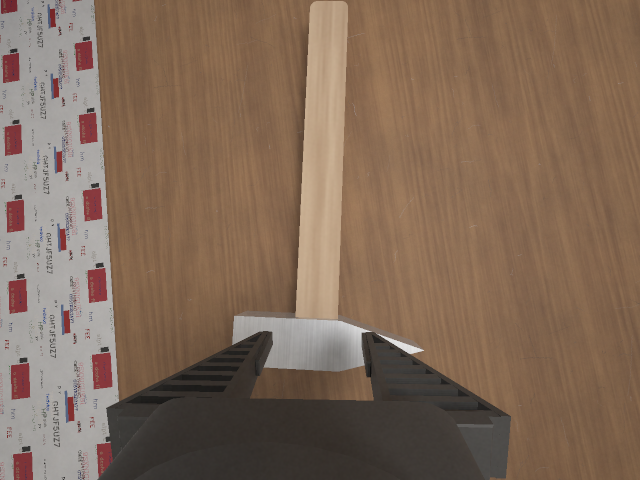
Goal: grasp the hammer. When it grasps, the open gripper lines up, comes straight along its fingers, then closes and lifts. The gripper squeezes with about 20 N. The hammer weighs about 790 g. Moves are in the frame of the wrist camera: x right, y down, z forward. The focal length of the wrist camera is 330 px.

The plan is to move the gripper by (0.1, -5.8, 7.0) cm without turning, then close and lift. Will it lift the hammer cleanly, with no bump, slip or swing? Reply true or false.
false

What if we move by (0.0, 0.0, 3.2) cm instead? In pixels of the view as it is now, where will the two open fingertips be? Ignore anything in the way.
(280, 321) and (354, 322)

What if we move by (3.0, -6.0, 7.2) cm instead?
(329, 223) and (390, 222)
